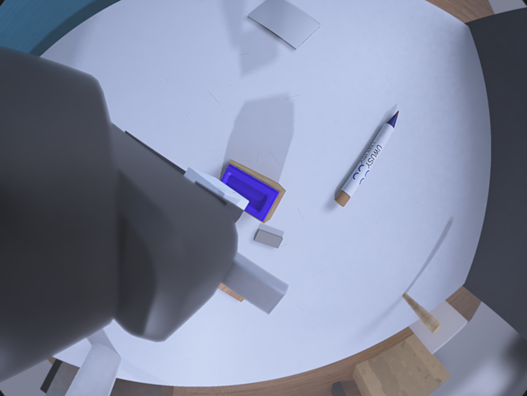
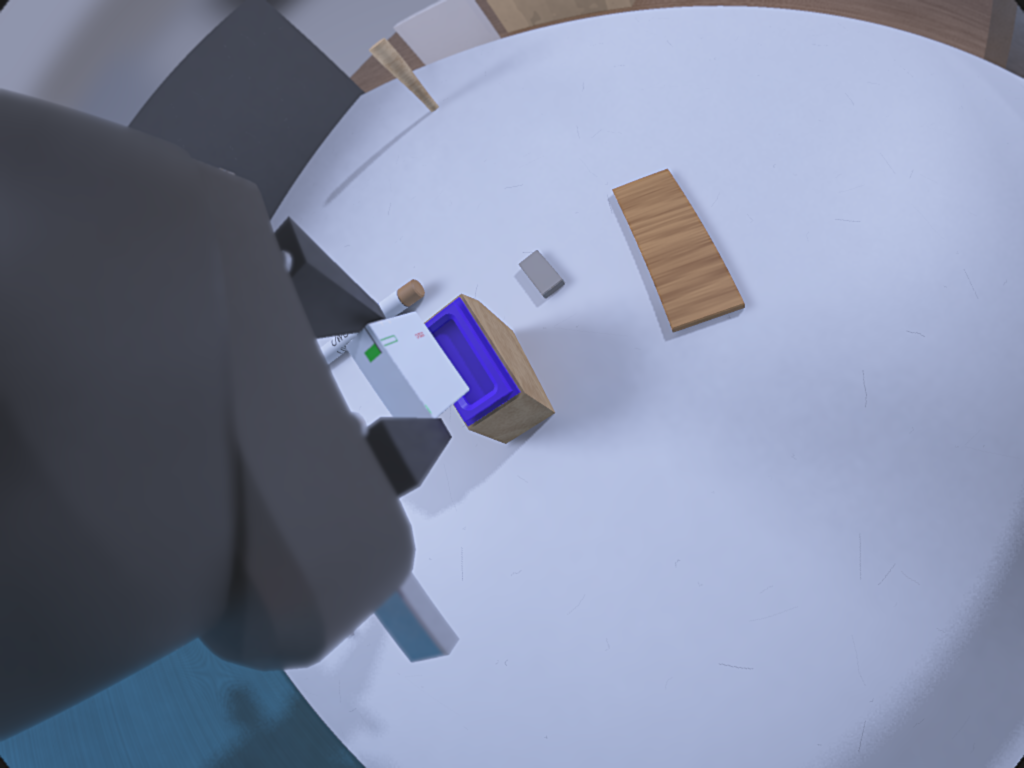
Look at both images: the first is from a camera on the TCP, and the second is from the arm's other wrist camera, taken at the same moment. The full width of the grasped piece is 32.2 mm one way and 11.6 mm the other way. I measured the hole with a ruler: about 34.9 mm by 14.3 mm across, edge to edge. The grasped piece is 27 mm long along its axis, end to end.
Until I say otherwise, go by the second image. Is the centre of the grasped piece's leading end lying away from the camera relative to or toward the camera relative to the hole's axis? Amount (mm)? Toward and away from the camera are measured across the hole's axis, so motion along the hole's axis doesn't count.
Toward, 2 mm
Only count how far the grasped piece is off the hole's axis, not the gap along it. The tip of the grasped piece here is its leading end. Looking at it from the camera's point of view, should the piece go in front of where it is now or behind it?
behind
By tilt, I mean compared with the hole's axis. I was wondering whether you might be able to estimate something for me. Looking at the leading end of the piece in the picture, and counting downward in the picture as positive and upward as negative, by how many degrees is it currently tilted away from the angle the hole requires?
-13°
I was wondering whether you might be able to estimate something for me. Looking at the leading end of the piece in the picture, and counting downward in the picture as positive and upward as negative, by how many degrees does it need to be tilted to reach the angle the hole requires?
+13°
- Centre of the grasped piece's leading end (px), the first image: [226, 196]
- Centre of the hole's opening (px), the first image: [243, 192]
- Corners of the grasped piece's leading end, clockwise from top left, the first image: [215, 177], [249, 201], [239, 217], [206, 191]
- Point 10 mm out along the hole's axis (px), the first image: [238, 192]
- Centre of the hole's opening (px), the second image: [457, 361]
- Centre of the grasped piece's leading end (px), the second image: [430, 359]
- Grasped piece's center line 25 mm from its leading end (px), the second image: [392, 379]
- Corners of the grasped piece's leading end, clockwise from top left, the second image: [393, 330], [415, 310], [470, 389], [445, 406]
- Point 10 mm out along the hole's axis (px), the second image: [447, 361]
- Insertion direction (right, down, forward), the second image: [0.26, -0.06, 0.96]
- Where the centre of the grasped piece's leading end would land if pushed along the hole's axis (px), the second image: [461, 359]
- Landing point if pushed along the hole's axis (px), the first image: [241, 194]
